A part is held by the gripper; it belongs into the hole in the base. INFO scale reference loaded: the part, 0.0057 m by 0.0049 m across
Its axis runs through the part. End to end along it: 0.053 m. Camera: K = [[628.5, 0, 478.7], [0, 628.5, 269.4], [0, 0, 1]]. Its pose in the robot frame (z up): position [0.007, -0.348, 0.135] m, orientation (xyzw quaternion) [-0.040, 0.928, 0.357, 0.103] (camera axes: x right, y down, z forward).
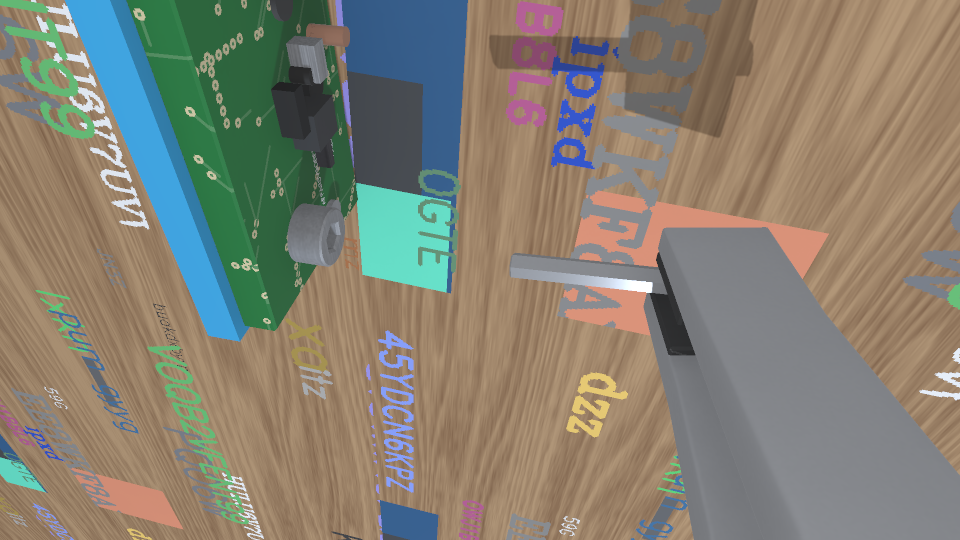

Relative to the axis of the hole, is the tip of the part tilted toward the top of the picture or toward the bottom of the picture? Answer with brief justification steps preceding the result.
Tip at [511, 264]
30 mm back along its center line: [654, 279]
If it were straight, that would be at [653, 286]
The difference has a component of 6.2 px toward the top of the picture
At about 4.84 px/mm, that's 6.2 / 4.84 = 1.3 mm
Its back end leans asin(1.3 / 30) = 2° that way, so its tip points toward the bottom of the picture
=> Down

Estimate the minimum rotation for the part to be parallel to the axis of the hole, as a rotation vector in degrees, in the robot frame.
[0, 0, -4]

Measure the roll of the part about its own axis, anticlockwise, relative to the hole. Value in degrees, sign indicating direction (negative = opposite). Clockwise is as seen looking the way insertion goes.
0

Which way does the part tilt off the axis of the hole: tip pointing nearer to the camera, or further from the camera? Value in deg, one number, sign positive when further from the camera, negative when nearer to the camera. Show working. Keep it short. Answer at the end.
If it were straight, the part would be seen about 84° from end-on
It's seen about 81° from end-on
Its back end leans 84 - 81 = 3° nearer to the camera, so its tip points further from the camera
=> +3

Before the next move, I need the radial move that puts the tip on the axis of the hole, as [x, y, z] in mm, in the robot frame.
[0.0, -0.2, 0.0]

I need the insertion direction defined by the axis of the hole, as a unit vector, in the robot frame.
[1.00, 0.00, 0.00]
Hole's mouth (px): [333, 237]
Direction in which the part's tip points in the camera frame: [-0.97, -0.11, 0.21]
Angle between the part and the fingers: 76°
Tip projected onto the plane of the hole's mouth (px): [333, 238]
